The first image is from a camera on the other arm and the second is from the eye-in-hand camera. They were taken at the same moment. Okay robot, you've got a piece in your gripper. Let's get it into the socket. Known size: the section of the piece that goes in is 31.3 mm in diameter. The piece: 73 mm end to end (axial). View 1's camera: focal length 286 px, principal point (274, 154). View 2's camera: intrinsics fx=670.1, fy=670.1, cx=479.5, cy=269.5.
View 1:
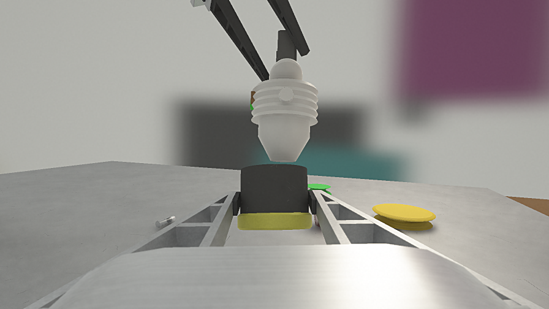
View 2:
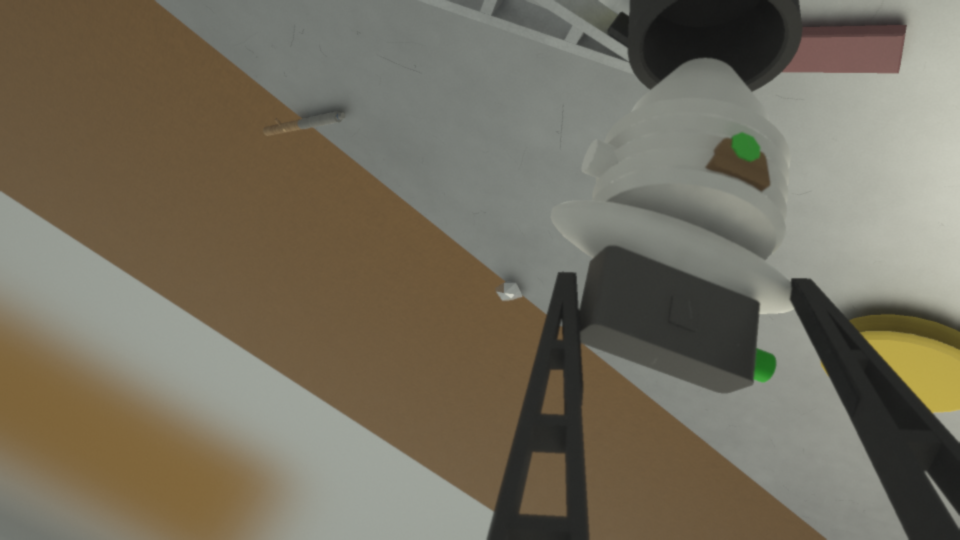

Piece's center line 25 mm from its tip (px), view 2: (691, 163)
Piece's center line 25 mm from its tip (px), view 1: (284, 120)

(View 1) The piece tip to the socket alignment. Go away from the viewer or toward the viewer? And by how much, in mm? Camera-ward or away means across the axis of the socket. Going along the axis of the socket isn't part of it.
1.5 mm toward

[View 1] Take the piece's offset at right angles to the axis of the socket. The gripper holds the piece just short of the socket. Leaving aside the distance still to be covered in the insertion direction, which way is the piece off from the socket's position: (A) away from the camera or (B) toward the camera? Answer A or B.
A
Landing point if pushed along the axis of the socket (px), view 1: (283, 170)

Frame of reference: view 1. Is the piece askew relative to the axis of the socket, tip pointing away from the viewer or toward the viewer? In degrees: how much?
6.6 degrees away

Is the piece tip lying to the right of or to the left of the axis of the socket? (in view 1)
Right

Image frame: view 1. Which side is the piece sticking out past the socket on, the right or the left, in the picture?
right

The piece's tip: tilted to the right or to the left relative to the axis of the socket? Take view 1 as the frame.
Left
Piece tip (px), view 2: (703, 81)
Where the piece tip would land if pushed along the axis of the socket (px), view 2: (703, 64)
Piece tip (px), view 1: (283, 161)
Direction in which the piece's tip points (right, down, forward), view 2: [0.26, -0.86, 0.43]
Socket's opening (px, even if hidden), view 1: (273, 170)
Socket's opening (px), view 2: (711, 46)
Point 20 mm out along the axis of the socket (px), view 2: (713, 111)

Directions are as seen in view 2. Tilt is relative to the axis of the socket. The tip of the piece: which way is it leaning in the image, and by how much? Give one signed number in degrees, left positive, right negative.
-7.1°
